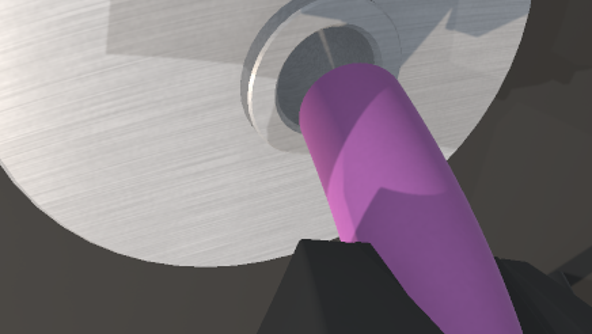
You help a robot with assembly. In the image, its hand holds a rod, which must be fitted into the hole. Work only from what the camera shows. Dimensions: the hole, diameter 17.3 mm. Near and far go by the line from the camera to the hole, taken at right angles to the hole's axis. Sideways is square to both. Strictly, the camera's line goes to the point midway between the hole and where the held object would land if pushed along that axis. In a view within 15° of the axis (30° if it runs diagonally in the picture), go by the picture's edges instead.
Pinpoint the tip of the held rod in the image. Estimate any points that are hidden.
(349, 105)

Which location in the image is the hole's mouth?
(330, 82)

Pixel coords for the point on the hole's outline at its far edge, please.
(357, 111)

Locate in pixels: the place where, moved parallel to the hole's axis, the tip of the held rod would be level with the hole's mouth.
(339, 94)

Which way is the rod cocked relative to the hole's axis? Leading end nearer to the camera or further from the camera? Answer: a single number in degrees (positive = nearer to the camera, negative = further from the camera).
-11

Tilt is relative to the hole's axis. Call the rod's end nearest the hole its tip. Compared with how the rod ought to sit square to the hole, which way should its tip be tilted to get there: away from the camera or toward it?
Toward it

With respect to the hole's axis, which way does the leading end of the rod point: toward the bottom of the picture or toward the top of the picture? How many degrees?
Up, 10 degrees

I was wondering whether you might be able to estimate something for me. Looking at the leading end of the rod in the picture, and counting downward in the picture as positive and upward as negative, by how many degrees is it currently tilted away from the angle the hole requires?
-10°

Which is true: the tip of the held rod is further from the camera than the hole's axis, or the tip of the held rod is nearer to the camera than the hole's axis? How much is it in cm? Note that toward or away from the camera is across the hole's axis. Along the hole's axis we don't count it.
Further, 0.30 cm

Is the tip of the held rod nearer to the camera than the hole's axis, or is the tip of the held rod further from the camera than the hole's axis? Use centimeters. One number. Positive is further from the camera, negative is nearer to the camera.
+0.30

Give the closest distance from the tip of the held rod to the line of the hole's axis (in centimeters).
0.31 cm
